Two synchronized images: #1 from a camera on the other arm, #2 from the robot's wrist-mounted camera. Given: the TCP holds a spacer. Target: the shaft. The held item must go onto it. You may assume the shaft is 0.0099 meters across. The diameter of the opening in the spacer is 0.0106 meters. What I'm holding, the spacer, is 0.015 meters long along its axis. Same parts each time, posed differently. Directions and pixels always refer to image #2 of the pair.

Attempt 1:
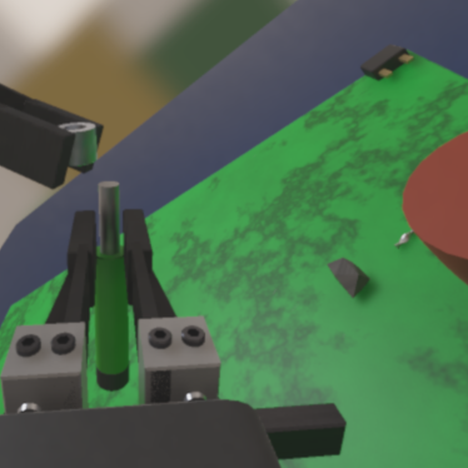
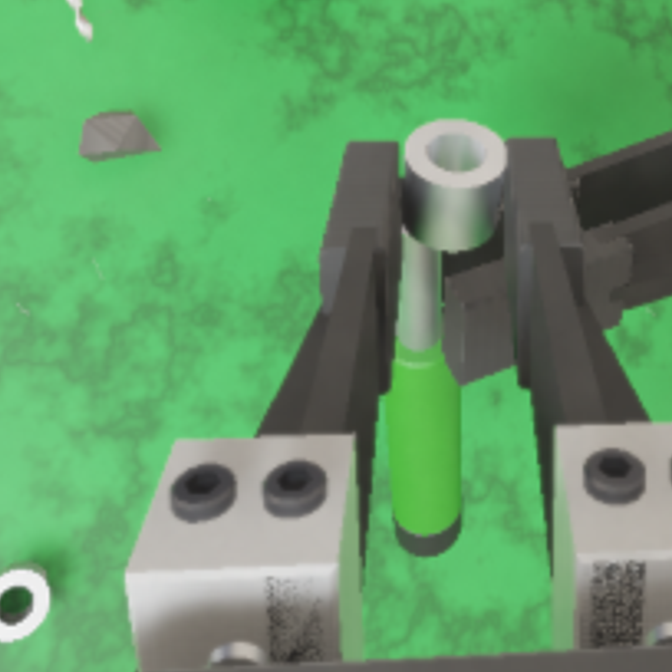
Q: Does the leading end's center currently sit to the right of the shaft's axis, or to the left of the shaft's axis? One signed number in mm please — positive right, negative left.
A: +6.4
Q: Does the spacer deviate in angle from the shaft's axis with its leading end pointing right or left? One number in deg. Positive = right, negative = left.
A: -5
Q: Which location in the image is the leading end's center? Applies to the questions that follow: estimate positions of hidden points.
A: x=448, y=216
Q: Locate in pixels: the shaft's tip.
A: x=415, y=218
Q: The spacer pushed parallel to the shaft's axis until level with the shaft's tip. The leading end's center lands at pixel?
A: x=449, y=262

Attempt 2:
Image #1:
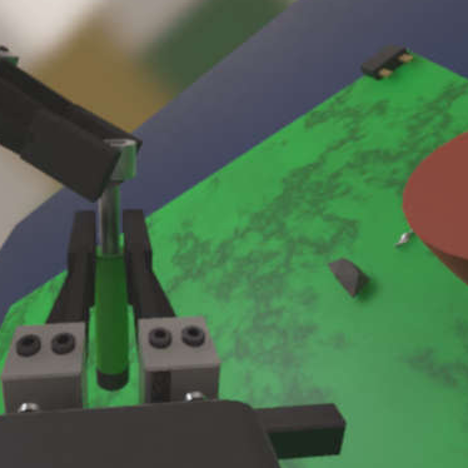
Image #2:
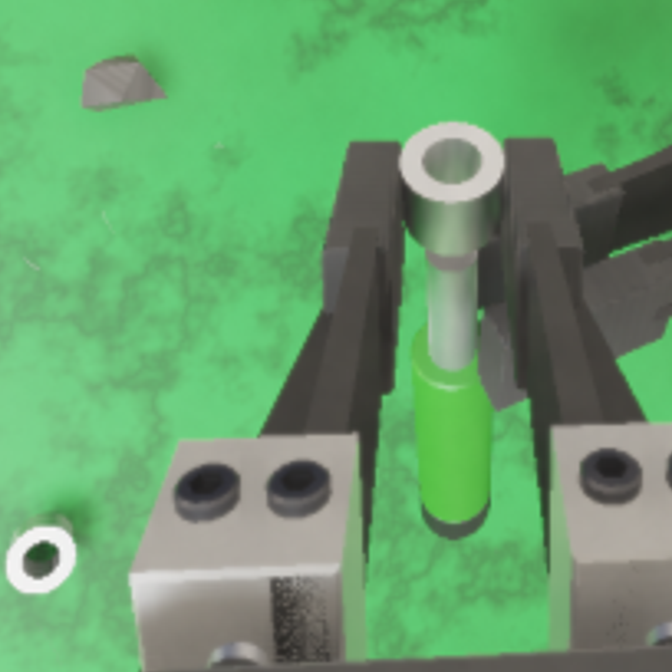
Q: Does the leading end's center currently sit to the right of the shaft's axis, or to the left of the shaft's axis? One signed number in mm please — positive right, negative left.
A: +0.3
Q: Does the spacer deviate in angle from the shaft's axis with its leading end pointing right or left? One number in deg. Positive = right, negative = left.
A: 0
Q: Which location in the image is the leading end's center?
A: x=452, y=215
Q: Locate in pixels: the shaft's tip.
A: x=451, y=249
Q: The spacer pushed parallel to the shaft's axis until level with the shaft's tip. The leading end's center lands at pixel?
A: x=453, y=231

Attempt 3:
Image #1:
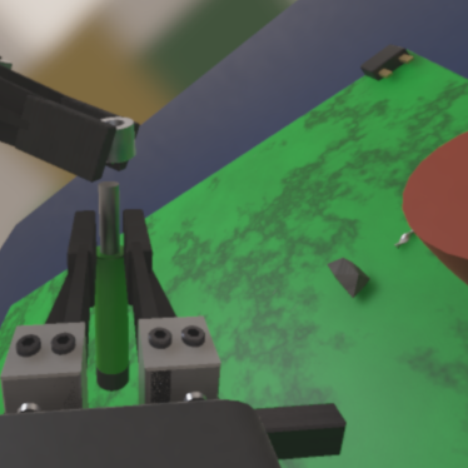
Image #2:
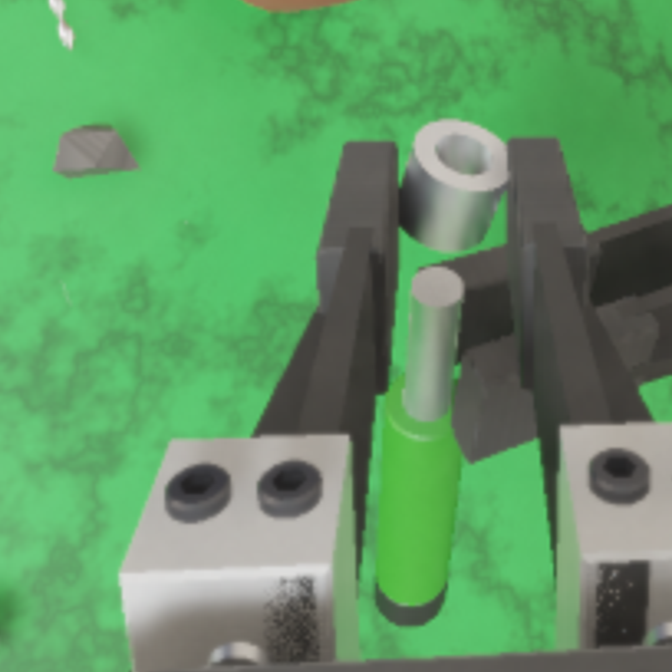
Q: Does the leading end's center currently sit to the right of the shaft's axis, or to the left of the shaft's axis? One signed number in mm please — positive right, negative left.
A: -0.5
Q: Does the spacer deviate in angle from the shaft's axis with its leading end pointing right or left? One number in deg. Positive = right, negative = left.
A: -11
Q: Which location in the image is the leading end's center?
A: x=441, y=216
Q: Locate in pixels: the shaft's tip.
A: x=437, y=286
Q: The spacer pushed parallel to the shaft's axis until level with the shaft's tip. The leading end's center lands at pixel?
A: x=436, y=269

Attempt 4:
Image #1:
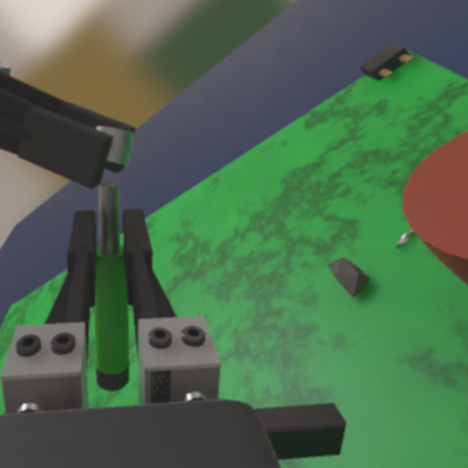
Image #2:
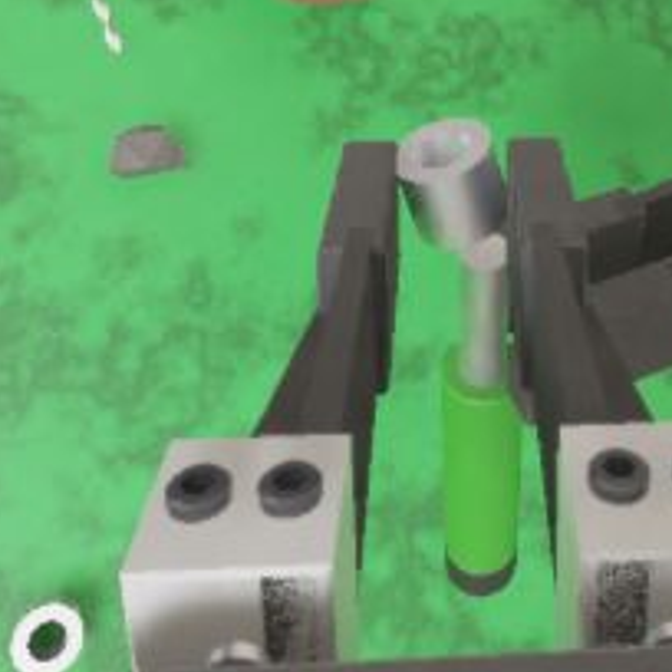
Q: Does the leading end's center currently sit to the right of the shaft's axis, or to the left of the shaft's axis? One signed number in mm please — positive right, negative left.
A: -4.0
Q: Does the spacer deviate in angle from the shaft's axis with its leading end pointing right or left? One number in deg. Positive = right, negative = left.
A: +15
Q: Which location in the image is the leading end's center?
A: x=463, y=215
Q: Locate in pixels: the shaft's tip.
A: x=484, y=251
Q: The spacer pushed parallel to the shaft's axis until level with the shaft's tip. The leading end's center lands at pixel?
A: x=463, y=254
